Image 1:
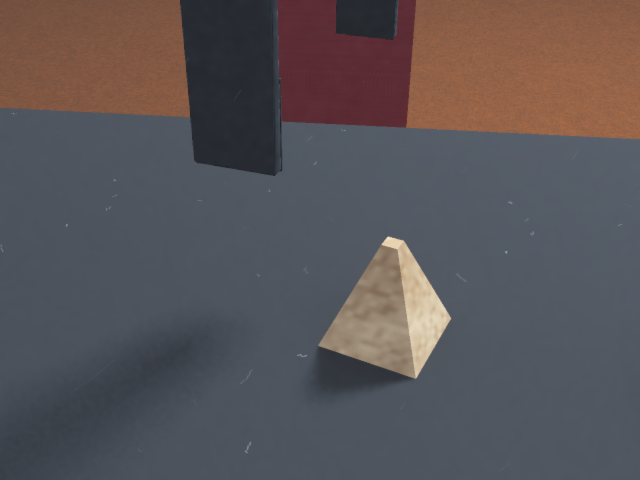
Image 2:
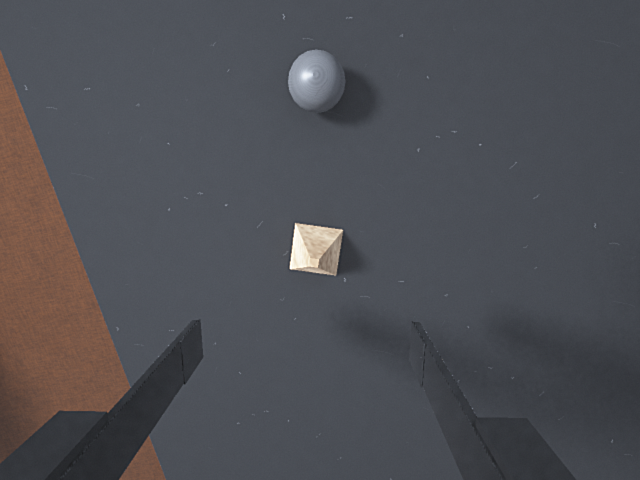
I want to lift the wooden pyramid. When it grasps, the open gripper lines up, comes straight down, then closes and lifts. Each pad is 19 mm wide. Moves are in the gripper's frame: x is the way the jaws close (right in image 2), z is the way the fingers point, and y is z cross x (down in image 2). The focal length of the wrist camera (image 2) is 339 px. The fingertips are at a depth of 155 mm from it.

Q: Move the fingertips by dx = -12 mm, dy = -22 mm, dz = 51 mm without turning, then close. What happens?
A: It's held firmly, and lifts cleanly.

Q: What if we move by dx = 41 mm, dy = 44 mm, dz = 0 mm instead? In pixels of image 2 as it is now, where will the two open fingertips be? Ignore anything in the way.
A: (292, 422) and (492, 426)

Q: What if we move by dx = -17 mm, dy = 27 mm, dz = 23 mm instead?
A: (189, 363) and (365, 365)

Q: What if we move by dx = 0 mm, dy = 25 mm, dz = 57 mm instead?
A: (237, 331) and (386, 332)

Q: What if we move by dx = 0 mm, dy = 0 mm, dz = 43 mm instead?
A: (229, 302) and (392, 304)

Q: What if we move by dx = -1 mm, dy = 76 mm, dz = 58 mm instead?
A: (239, 400) and (381, 402)

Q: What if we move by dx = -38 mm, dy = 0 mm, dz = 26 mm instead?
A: (150, 314) and (327, 315)

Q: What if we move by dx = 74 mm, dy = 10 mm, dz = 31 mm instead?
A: (358, 329) and (533, 331)

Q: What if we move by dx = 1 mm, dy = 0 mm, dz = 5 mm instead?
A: (209, 333) and (410, 335)
